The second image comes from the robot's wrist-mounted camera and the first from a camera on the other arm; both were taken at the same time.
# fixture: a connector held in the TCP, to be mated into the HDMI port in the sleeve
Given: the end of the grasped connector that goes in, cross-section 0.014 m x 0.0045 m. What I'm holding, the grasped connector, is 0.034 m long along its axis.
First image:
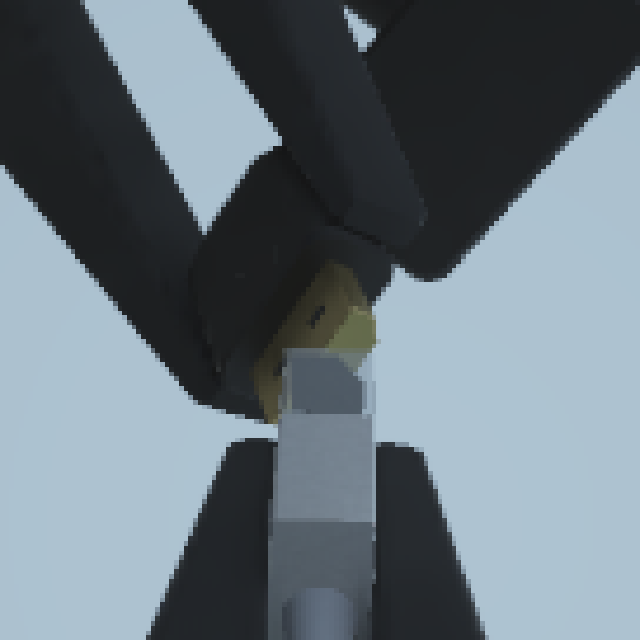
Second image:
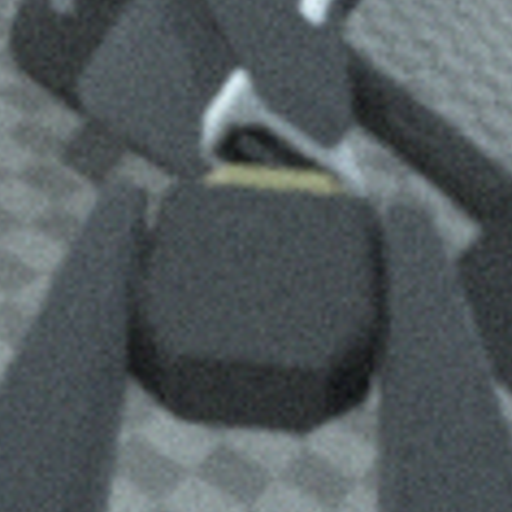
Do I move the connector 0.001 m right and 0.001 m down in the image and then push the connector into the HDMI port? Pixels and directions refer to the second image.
No. Swing the connector's tail end 5.4 degrees right and 14.7 degrees up in the image, pivoting on its tip. Twist it 31.5 degrees clockwise, as seen from its tail end. Then make that move, and guide it straight in.
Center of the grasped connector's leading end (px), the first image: (329, 375)
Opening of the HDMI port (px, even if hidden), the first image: (326, 437)
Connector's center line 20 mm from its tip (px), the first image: (282, 267)
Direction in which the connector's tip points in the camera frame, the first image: [0.27, 0.62, -0.74]
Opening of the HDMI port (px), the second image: (284, 172)
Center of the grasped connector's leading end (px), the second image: (275, 190)
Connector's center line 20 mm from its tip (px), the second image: (259, 299)
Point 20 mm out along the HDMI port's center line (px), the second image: (291, 216)
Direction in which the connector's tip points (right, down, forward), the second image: [0.06, -0.48, 0.87]
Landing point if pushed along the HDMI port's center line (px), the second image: (272, 163)
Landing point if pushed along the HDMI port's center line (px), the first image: (326, 452)
